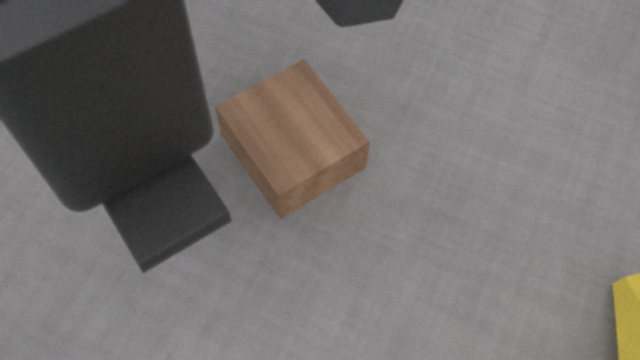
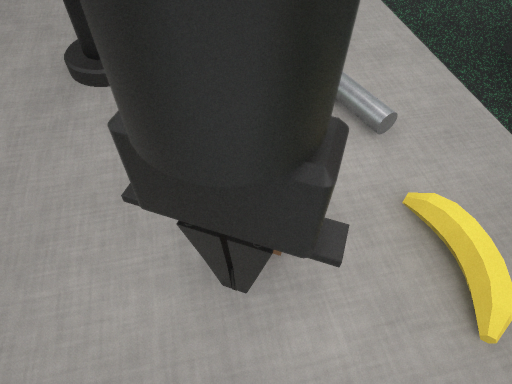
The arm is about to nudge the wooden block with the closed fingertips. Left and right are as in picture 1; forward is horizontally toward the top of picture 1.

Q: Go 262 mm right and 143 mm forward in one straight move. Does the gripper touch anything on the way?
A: Yes
